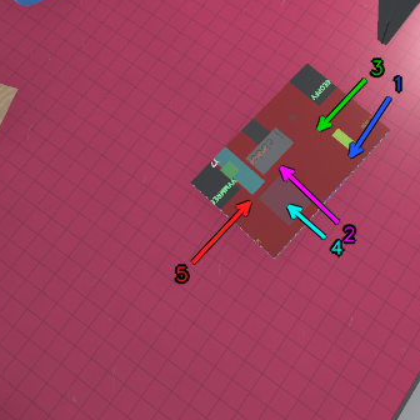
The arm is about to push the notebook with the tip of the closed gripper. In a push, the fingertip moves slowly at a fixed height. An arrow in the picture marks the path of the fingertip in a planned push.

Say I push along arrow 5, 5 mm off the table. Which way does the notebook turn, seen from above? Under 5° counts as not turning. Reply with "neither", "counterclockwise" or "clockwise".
neither
